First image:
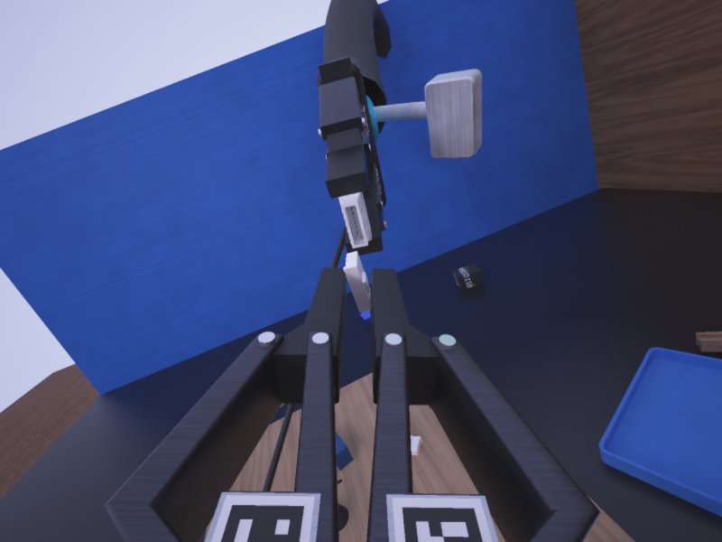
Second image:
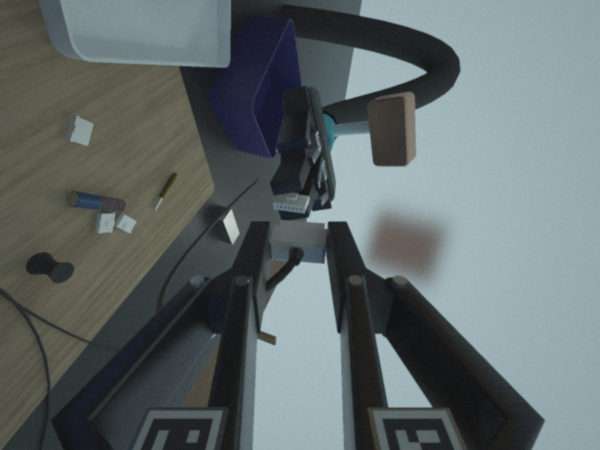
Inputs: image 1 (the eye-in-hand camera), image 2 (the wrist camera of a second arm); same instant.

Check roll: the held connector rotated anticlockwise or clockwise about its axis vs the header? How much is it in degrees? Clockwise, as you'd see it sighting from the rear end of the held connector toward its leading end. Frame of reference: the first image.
anticlockwise, 4°
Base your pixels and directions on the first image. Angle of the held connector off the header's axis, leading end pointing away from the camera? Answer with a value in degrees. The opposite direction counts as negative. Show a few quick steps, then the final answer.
Leading end at (358, 271)
10 mm back along its center line: (358, 283)
If it were straight, that would be at (358, 283)
The difference has a component of 0.4 px nearer to the camera
At about 1.98 px/mm, that's 0.4 / 1.98 = 0.2 mm
Its rear end leans asin(0.2 / 10) = 1° that way, so its leading end points further from the camera
=> 1
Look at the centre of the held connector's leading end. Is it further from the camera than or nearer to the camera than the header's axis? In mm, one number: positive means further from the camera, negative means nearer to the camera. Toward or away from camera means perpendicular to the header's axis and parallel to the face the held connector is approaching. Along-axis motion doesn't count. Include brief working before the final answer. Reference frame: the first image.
The first image: leading end at (358, 271), header at (355, 226)
The second image: leading end at (288, 207), header at (303, 228)
Let g be the gap along the axis, d the offset away from the first image's camera, and s the offset to the right in the first image
s ≈ 2.9 mm
In the first image it looks 20.2 mm out along the axis: 0.39 g + 0.92 d - 0.02 s = 20.2
In the second image it looks 10.1 mm out along the axis: 0.52 g - 0.4 d + 0.75 s = 10.1
Solving: g = 24.3 mm, d = 11.7 mm
=> 11.7
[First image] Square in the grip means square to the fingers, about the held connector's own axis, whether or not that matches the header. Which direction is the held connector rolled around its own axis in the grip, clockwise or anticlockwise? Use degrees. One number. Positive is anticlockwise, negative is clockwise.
18
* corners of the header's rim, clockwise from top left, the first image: (344, 207), (355, 204), (365, 243), (354, 245)
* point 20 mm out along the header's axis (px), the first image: (353, 243)
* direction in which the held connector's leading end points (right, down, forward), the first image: [0.01, -0.49, 0.87]
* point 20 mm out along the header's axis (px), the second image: (307, 211)
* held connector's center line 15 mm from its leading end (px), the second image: (293, 197)
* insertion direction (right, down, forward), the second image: [-0.14, 0.49, -0.86]
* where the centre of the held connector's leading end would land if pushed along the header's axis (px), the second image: (281, 227)
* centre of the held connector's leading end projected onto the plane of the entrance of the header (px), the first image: (359, 247)
